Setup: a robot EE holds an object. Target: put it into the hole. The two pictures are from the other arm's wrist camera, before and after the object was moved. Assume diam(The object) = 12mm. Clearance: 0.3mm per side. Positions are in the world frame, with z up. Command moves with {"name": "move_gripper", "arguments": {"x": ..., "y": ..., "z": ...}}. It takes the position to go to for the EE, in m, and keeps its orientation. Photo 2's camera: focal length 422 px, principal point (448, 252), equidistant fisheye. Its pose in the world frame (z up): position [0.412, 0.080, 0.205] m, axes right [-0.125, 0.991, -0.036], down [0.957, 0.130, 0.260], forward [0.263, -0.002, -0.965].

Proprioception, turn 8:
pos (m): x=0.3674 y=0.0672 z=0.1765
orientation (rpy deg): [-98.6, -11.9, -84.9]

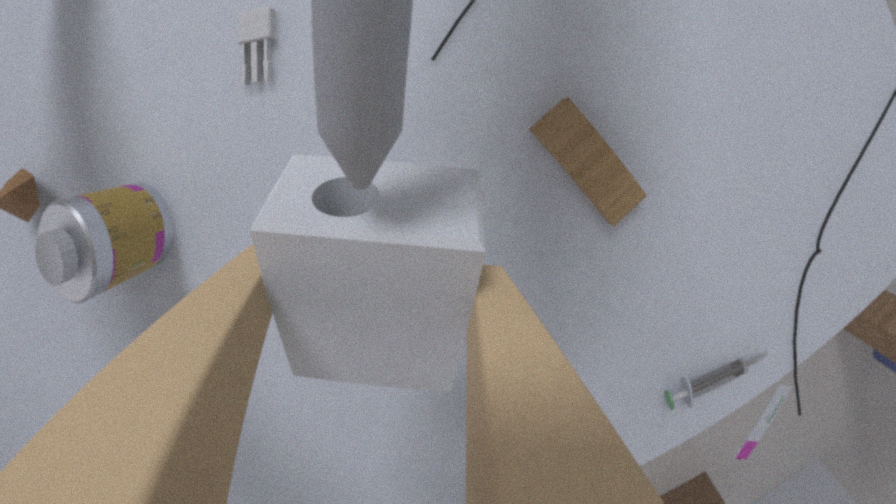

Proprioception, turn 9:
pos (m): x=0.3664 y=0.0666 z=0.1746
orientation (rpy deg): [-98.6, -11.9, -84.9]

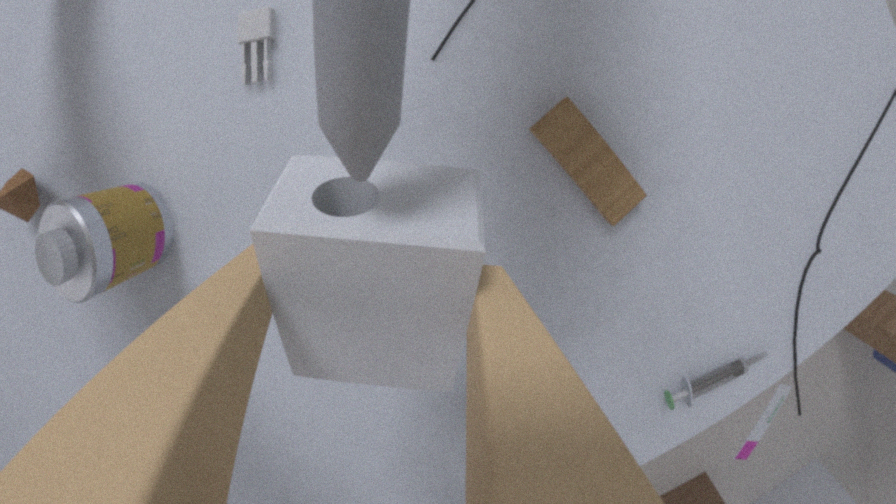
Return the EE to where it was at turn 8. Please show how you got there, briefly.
Now at x=0.3664 y=0.0666 z=0.1746
Move by x=0.0010 y=0.0006 z=0.0019
x: 0.3664 + 0.0010 = 0.3674
y: 0.0666 + 0.0006 = 0.0672
z: 0.1746 + 0.0019 = 0.1765
=> {"name": "move_gripper", "arguments": {"x": 0.3674, "y": 0.0672, "z": 0.1765}}
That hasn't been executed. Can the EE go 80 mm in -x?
{"name": "move_gripper", "arguments": {"x": 0.2864, "y": 0.0666, "z": 0.1746}}
